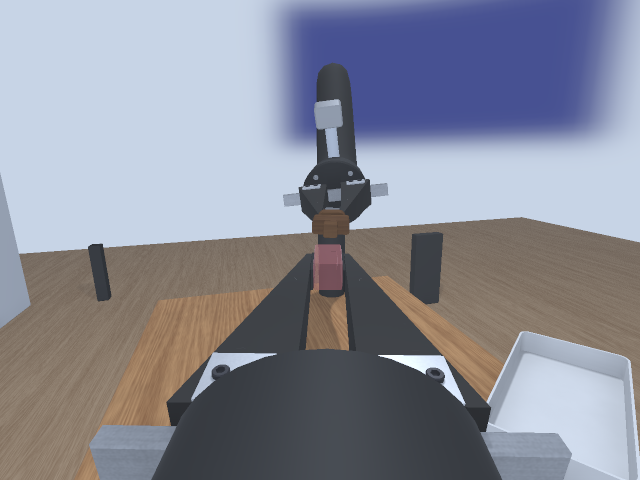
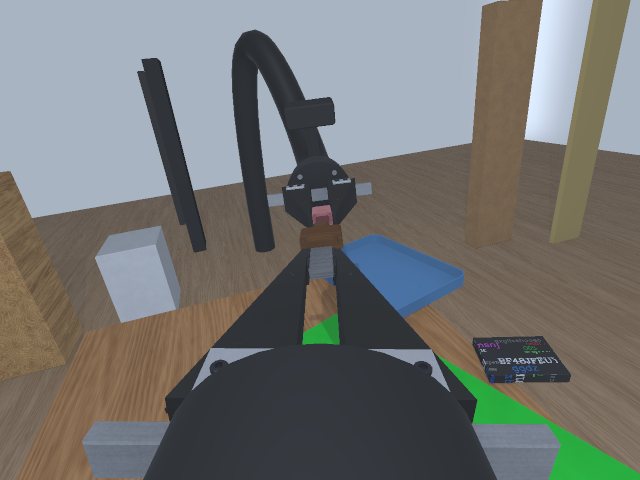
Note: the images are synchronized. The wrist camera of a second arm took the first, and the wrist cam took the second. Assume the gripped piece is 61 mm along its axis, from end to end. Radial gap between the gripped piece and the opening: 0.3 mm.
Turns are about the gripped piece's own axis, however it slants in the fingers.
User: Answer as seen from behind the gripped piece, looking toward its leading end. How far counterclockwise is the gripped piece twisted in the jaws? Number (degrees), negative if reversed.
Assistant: 7
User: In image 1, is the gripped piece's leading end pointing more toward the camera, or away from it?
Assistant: Toward
